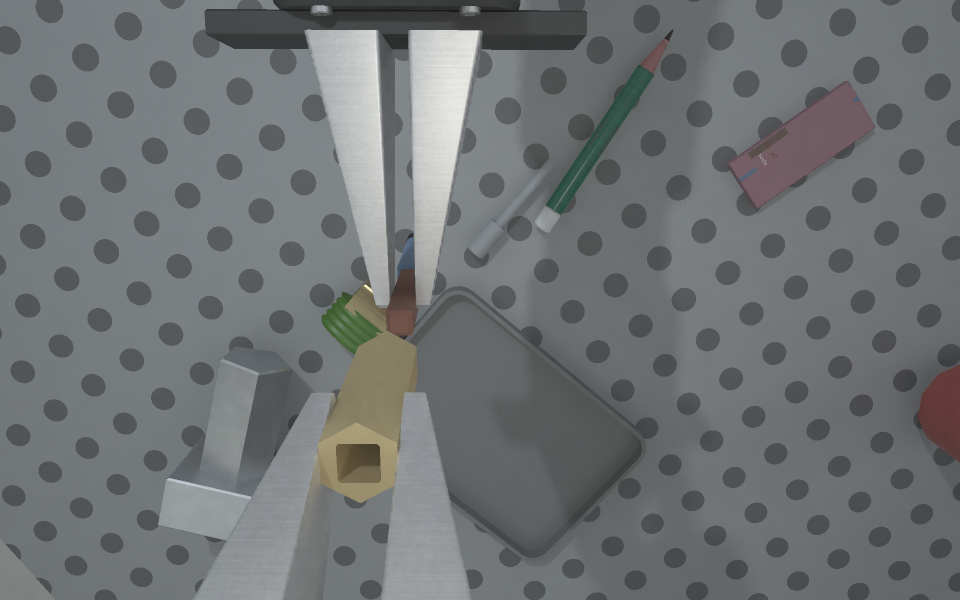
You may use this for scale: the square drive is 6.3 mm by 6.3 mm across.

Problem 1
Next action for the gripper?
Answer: It's lined up and straight, so push it straight on.
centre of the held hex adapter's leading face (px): (388, 361)
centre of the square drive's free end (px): (399, 324)
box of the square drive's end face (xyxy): [387, 313, 410, 334]
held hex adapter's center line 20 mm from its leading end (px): (376, 402)
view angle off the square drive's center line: 20°
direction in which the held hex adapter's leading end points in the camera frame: [-0.01, -0.29, 0.96]
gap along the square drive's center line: 24.2 mm
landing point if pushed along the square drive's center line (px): (399, 324)
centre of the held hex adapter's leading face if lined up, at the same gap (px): (388, 361)
